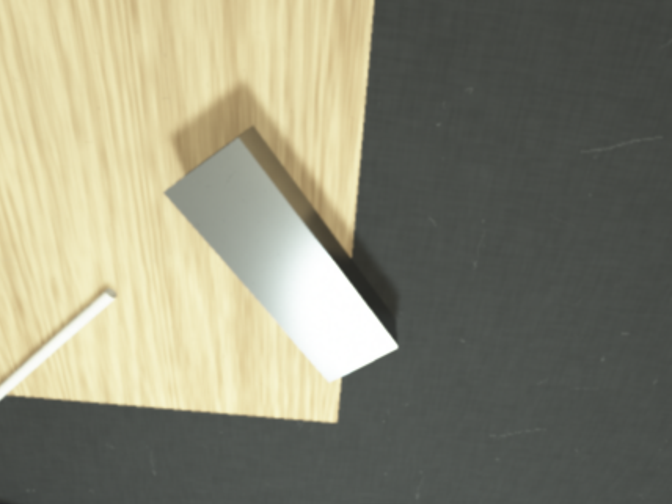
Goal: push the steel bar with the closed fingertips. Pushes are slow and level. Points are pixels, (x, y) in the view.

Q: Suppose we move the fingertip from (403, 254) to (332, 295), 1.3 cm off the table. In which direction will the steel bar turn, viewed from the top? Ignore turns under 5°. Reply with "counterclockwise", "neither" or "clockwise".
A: clockwise

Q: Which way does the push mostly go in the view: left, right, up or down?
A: left
